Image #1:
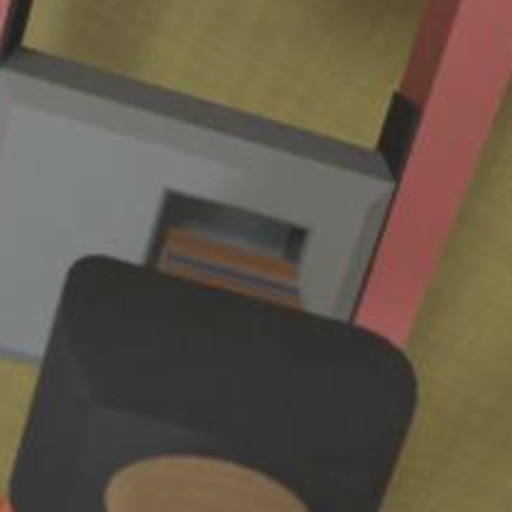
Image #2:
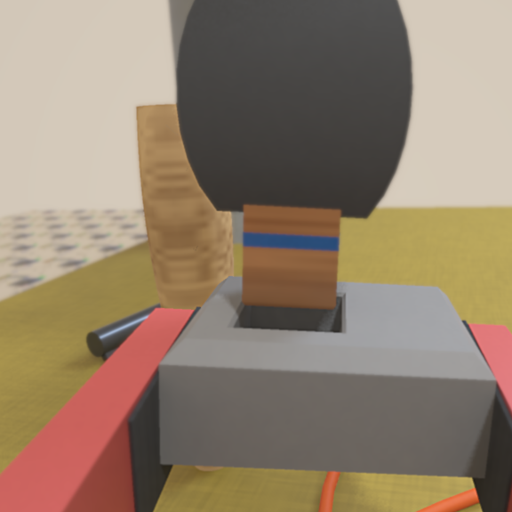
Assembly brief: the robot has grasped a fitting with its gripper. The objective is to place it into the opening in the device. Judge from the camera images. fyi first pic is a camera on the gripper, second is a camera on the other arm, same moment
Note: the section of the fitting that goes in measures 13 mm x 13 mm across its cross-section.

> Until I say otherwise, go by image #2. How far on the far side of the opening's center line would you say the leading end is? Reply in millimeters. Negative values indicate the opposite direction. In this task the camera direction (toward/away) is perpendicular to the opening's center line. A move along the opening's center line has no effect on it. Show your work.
Image #2: leading end at (293, 292), opening at (292, 308)
Image #1: leading end at (214, 301), opening at (218, 278)
Let g be the gap along the axis, d the offset away from image #2's camera, and s the offset to the right in image #2
s ≈ 0.0 mm
In image #2 it looks 2.4 mm out along the axis: 0.93 g + 0.37 d = 2.4
In image #1 it looks 2.3 mm out along the axis: 0.33 g + 0.93 d - 0.18 s = 2.3
Solving: g = 1.9 mm, d = 1.8 mm
So: 1.8
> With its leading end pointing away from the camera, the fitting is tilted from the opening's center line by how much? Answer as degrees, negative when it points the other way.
0
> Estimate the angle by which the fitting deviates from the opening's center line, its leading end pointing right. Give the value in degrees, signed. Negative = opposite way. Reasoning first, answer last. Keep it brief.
Leading end at (293, 292)
30 mm back along its center line: (300, 87)
If it were straight, that would be at (301, 87)
The difference has a component of 0.1 px left
At about 7.18 px/mm, that's 0.1 / 7.18 = 0.0 mm
Its back end leans asin(0.0 / 30) = 0° that way
So: 0
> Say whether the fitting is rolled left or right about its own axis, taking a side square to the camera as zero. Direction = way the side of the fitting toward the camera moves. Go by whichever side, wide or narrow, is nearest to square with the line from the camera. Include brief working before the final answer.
Across its leading end, its midline runs from (252, 290) to (333, 294)
Square to the camera, that would run from (251, 291) to (333, 292)
So it's rolled about 5° left
So: left
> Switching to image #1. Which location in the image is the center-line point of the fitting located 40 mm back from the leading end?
(211, 487)
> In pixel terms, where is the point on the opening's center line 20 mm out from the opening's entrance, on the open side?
(217, 353)
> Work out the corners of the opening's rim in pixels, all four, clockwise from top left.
(167, 191), (308, 232), (266, 361), (128, 324)
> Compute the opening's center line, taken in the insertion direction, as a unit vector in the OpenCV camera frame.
[-0.05, -0.33, 0.94]
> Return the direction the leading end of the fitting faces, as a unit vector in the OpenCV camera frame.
[-0.05, -0.33, 0.94]
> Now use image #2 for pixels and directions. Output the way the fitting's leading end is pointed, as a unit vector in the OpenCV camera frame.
[-0.06, 0.98, 0.19]
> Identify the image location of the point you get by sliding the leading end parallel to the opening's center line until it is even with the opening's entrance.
(292, 303)
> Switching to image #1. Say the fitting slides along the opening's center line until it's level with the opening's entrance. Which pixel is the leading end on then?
(214, 295)
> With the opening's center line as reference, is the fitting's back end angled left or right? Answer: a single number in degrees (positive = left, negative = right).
0
